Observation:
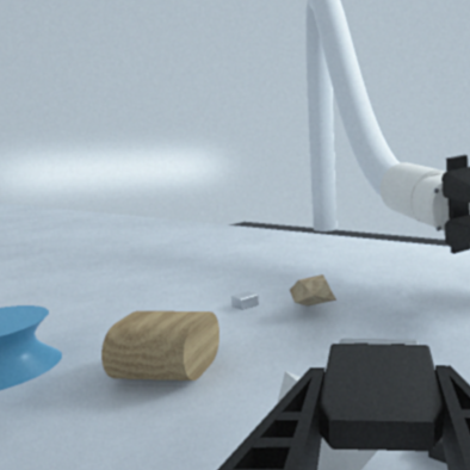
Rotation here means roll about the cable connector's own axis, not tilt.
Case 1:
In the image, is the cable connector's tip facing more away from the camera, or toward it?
Away
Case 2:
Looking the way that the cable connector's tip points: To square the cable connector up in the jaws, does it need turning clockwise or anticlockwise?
Anticlockwise
